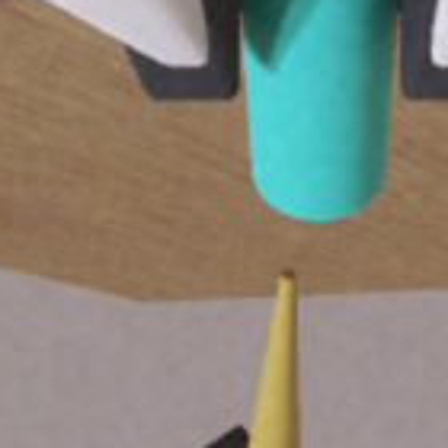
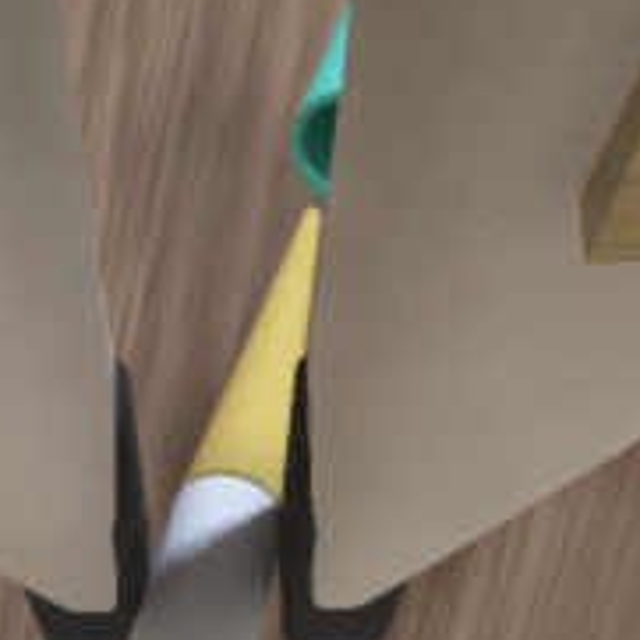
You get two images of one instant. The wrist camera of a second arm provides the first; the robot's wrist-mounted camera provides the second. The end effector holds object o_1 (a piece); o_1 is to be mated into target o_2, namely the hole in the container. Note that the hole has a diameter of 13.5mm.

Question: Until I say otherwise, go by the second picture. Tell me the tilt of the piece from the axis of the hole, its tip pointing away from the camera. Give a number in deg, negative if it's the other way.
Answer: 8.5
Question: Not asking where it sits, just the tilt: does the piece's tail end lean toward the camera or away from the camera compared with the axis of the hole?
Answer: Toward
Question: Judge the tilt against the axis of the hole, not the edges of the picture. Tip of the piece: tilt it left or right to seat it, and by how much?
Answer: Right by 3.7°
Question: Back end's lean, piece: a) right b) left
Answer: a
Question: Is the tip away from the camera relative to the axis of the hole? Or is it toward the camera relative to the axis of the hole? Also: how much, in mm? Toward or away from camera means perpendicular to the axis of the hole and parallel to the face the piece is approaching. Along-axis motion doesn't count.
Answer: Toward, 4 mm
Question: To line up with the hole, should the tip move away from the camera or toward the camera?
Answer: Away
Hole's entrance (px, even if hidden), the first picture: (320, 168)
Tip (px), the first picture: (288, 274)
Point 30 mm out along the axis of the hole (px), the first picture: (320, 301)
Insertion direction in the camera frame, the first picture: [0.00, -0.60, -0.80]
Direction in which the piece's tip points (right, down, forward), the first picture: [0.07, -0.70, -0.71]
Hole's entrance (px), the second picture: (349, 150)
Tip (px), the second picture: (311, 215)
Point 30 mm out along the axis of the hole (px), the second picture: (289, 300)
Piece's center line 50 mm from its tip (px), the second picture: (237, 486)
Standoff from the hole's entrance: 20 mm
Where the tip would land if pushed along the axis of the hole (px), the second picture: (352, 116)
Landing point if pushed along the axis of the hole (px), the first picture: (285, 180)
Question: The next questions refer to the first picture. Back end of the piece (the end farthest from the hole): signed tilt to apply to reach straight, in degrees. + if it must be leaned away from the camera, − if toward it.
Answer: 8.2°
